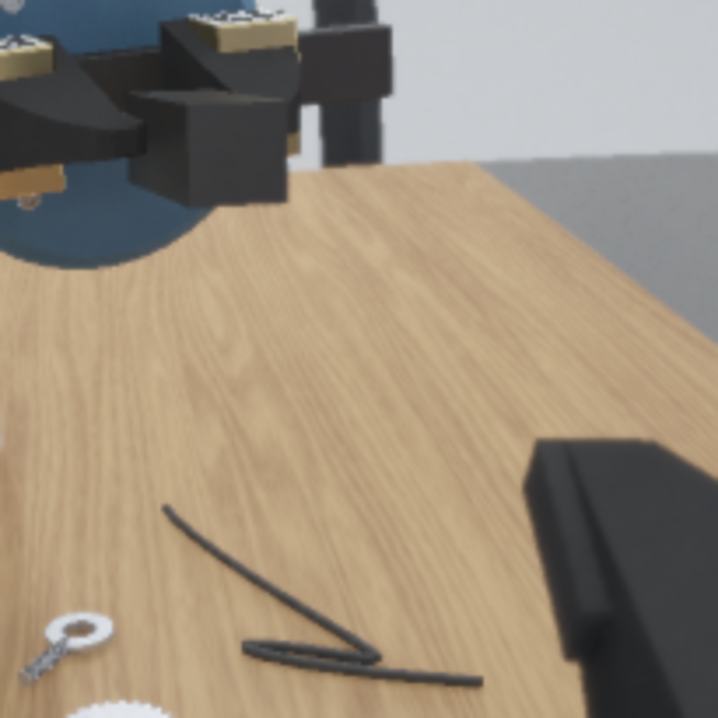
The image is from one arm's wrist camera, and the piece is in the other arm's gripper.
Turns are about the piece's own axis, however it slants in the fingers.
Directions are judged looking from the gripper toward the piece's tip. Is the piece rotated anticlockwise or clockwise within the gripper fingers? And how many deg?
anticlockwise, 4°
